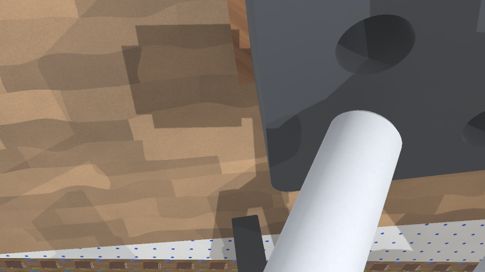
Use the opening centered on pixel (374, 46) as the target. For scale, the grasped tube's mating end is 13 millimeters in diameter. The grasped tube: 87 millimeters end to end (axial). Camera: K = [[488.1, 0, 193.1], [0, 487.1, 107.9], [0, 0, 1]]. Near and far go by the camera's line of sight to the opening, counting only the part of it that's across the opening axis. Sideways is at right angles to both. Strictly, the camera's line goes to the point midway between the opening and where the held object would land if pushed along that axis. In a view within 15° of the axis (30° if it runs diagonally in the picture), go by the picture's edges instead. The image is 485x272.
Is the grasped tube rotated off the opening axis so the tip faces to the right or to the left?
Right
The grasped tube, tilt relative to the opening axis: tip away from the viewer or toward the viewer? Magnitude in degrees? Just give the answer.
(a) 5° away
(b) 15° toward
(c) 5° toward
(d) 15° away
d
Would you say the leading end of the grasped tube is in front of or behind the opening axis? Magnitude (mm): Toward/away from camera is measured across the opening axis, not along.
11.8 mm behind
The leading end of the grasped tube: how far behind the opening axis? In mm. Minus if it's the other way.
+11.8
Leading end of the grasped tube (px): (365, 134)
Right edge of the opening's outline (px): (414, 31)
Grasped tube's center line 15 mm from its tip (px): (342, 195)
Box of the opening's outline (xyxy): [335, 14, 415, 74]
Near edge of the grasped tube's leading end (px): (359, 110)
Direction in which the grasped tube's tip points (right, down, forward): [0.47, -0.64, 0.61]
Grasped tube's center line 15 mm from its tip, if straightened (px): (389, 204)
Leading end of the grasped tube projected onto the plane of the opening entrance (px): (353, 99)
